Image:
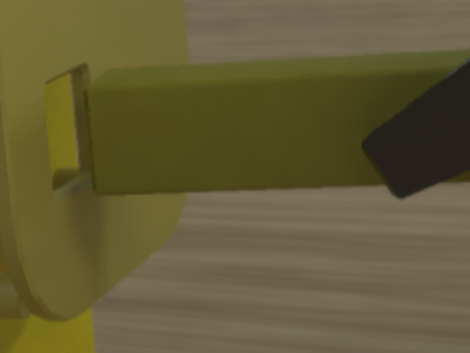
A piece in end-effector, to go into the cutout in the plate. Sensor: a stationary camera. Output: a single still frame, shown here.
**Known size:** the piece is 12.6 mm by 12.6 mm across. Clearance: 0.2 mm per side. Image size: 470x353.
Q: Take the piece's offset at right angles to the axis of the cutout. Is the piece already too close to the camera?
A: No
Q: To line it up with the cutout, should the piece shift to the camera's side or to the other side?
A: the camera's side
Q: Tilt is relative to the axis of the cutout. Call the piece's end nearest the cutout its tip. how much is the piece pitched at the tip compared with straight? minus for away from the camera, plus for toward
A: +8°
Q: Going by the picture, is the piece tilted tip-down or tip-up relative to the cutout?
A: tip-down
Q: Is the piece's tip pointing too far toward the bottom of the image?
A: Yes
